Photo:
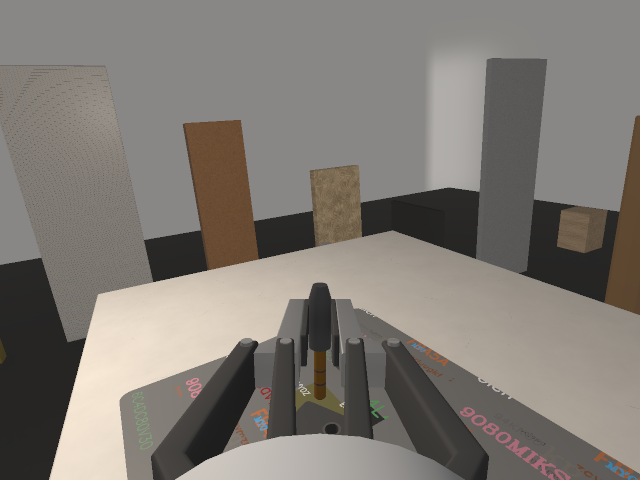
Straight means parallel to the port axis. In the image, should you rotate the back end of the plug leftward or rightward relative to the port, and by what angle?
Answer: Leftward, 4.3°
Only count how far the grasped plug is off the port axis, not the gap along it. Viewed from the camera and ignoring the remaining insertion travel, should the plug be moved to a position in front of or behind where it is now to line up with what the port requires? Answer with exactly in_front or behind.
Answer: in_front
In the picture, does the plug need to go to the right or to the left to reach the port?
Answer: It needs to go to the right.
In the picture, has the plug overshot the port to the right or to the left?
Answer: It has overshot to the left.
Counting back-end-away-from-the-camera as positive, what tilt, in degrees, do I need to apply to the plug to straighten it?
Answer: -4.5 degrees
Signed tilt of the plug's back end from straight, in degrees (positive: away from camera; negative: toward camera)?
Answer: +4.5°
